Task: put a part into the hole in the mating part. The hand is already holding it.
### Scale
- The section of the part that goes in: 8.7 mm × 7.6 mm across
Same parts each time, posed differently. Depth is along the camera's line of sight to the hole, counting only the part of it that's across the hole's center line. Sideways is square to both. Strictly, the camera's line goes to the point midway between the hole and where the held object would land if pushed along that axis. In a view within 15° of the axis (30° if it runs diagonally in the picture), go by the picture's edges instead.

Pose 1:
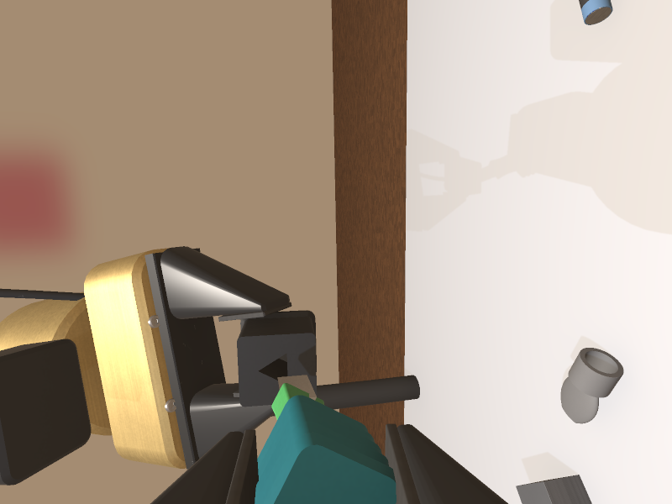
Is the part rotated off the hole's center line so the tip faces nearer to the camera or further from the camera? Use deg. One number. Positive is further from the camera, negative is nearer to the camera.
8.0
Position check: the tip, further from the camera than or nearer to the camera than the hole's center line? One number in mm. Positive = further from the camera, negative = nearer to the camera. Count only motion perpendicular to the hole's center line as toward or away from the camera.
0.7
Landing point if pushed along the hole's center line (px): [291, 371]

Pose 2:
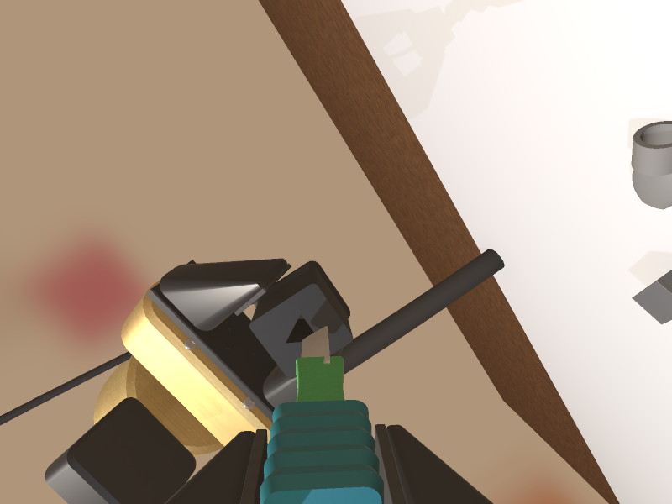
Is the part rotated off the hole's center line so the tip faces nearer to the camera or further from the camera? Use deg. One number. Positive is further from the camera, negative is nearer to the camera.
-0.9
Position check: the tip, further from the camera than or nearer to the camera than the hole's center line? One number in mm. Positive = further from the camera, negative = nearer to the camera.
-0.3
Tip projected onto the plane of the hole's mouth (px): [318, 331]

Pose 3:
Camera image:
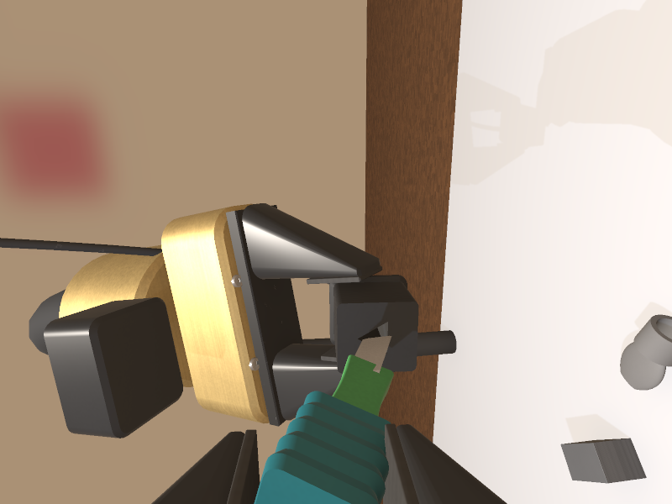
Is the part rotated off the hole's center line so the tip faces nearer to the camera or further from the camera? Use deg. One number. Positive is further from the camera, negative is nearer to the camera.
7.6
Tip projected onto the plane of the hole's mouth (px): [378, 338]

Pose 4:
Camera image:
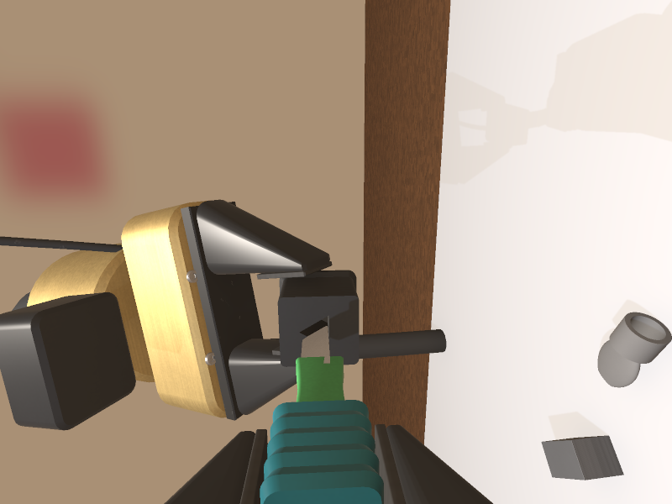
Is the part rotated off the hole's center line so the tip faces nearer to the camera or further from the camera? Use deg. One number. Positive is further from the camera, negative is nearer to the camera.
0.0
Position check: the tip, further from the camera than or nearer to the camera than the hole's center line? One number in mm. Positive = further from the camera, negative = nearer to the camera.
0.0
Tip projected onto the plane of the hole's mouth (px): [319, 331]

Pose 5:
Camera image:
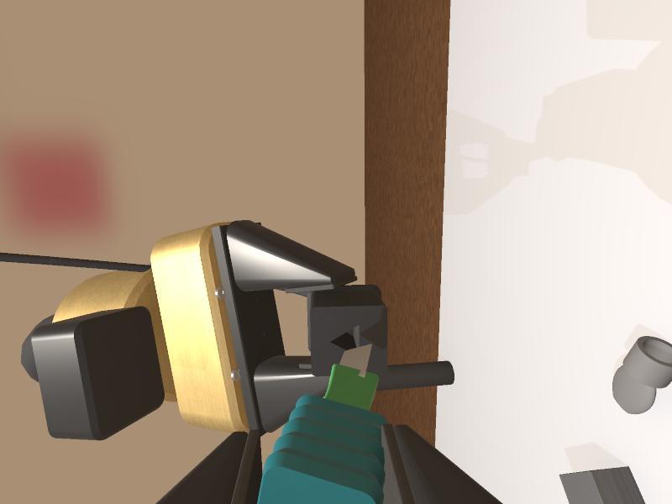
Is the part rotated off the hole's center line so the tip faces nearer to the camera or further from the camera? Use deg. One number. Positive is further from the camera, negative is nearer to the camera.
3.4
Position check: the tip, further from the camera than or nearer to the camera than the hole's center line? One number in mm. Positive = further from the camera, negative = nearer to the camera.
1.5
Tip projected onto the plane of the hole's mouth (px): [358, 343]

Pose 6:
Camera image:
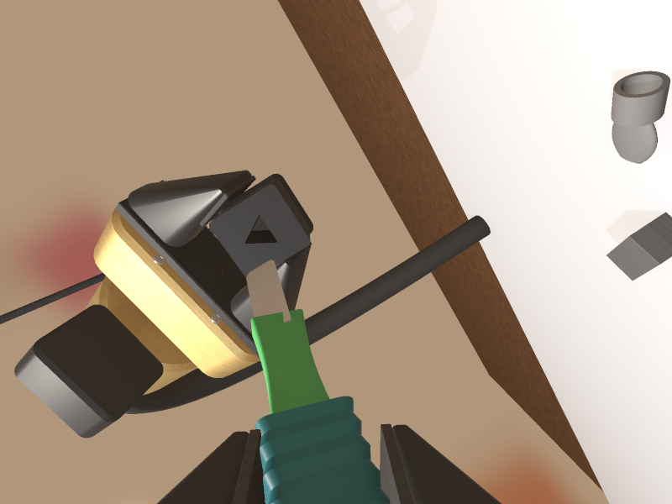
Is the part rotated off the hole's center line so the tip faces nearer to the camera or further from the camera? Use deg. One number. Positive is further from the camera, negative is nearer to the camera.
-17.0
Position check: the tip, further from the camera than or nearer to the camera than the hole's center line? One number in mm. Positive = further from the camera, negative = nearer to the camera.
3.3
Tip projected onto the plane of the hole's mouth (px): [270, 248]

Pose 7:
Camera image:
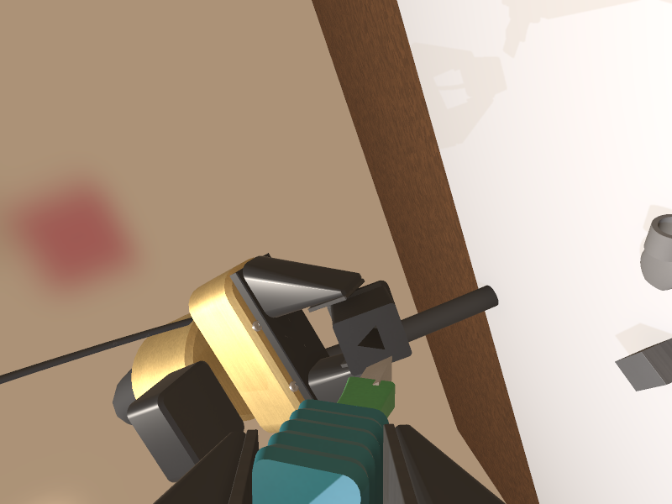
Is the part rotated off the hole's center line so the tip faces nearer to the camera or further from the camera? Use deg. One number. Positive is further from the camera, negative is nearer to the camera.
15.5
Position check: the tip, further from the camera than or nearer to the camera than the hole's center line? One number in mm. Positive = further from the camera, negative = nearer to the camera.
-5.6
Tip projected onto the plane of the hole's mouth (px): [370, 326]

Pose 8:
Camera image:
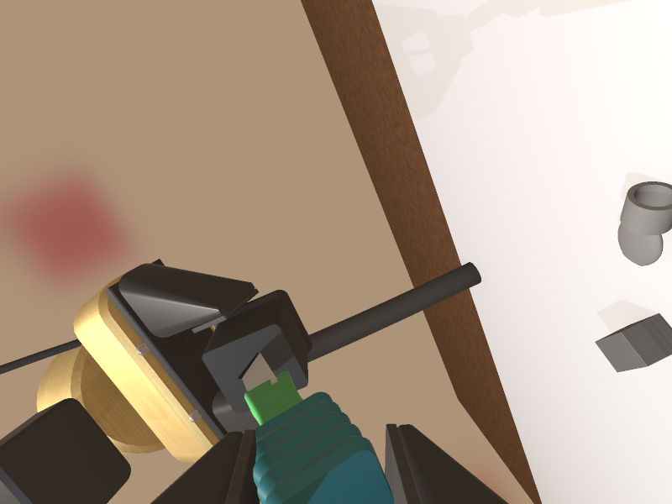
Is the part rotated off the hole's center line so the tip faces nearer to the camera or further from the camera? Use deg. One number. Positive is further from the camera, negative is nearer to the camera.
15.6
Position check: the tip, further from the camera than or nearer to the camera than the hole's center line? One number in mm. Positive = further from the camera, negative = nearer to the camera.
-1.8
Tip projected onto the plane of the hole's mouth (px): [257, 365]
